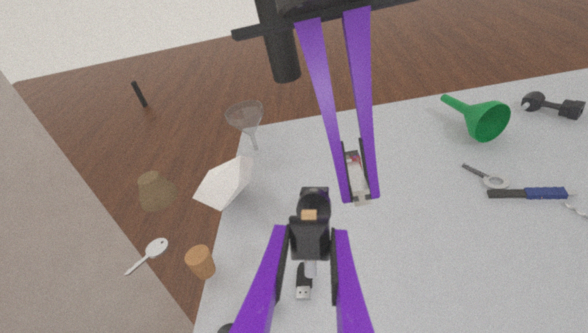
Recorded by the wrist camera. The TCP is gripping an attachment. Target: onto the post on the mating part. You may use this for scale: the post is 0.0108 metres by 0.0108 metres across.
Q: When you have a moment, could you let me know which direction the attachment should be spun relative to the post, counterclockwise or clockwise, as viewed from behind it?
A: Counterclockwise
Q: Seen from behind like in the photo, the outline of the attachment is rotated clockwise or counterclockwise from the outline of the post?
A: clockwise
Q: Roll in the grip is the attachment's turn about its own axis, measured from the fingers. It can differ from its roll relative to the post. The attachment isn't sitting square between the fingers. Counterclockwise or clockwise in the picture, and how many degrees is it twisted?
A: Counterclockwise, 5°
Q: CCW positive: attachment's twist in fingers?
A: +5°
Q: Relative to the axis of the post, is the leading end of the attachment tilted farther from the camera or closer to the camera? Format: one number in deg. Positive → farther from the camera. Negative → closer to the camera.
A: 2
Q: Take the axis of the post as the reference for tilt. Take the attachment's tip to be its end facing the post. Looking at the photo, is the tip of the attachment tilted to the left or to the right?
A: To the right.
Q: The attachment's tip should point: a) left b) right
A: a
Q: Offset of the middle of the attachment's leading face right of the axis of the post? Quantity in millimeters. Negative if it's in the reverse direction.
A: -30
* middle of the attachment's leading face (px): (315, 199)
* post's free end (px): (361, 198)
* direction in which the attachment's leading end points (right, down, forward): [0.12, -0.26, 0.96]
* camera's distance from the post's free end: 22.4 cm
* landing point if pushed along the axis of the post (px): (315, 198)
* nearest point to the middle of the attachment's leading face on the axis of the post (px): (362, 199)
